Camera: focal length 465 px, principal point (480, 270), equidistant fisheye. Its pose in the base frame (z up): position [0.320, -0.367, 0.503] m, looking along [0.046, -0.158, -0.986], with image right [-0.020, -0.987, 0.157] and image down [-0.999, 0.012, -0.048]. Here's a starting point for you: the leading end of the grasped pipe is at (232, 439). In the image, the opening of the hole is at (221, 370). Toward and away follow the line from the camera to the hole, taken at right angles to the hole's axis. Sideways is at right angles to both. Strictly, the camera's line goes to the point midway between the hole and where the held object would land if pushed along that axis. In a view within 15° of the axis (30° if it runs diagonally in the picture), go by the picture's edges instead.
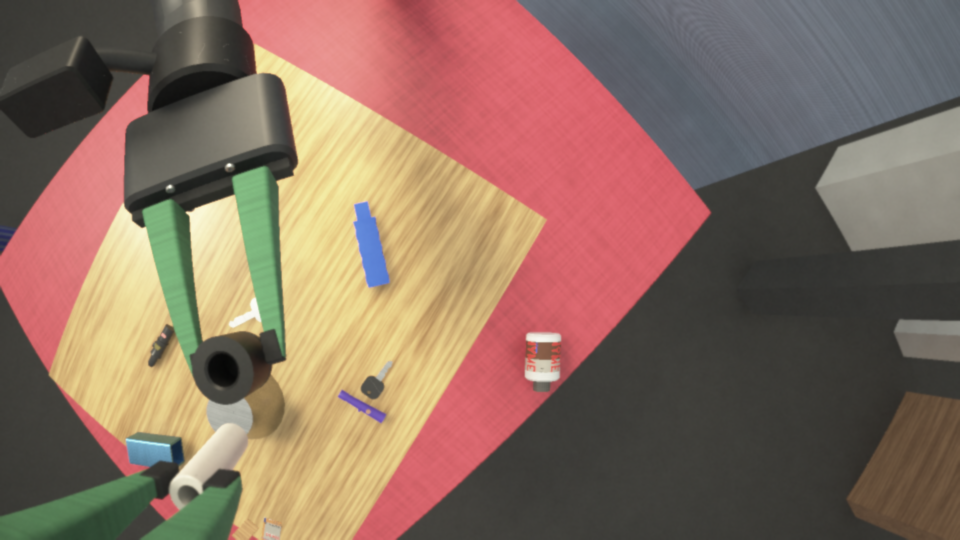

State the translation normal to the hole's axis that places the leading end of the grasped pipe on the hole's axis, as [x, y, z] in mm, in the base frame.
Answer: [29.0, 2.4, -0.2]

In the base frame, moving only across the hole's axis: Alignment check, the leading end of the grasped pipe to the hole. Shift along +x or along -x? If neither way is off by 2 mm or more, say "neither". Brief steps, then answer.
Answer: Move toward the bottom of the picture ≈ -26.3 mm, along [-0.86, -0.50, 0.01]
Move to the far side ≈ -12.5 mm, along [-0.50, 0.86, 0.00]
x: -26.3 × -0.86 + -12.5 × -0.5 = 28.9 mm
Answer: +x

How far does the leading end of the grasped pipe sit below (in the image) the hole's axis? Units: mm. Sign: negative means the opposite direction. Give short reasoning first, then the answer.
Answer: Tip at (232, 439), hole at (221, 370)
Gap along the axis ≈ 0.9 mm
Pushed straight in, it lands at (233, 438)
Its miss has a component of 63.8 px toward the bottom of the picture
Scale that way ≈ 2.43 px/mm
Offset = 63.8 / 2.43 = 26.3 mm
Answer: 26.3

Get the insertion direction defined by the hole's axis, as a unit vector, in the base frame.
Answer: [-0.01, 0.00, -1.00]

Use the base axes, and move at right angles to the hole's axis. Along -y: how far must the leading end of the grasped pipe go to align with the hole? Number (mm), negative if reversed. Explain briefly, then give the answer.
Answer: Move toward the bottom of the picture ≈ -26.3 mm, along [-0.86, -0.50, 0.01]
Move to the far side ≈ -12.5 mm, along [-0.50, 0.86, 0.00]
y: -26.3 × -0.5 + -12.5 × 0.86 = 2.4 mm
Answer: -2.4

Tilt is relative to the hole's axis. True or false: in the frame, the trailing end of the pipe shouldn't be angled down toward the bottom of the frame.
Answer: True

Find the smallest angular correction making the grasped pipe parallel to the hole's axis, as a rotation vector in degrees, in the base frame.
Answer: [-6, 2, 0]

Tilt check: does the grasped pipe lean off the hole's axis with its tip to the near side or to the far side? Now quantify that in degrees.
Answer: 4° to the far side

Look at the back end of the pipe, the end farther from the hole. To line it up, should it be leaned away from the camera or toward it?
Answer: Away

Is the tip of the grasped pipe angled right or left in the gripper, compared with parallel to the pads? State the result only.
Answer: left

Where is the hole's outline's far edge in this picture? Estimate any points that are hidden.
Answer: (209, 378)

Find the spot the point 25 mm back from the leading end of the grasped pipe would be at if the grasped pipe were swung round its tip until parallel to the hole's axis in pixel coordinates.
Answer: (209, 458)
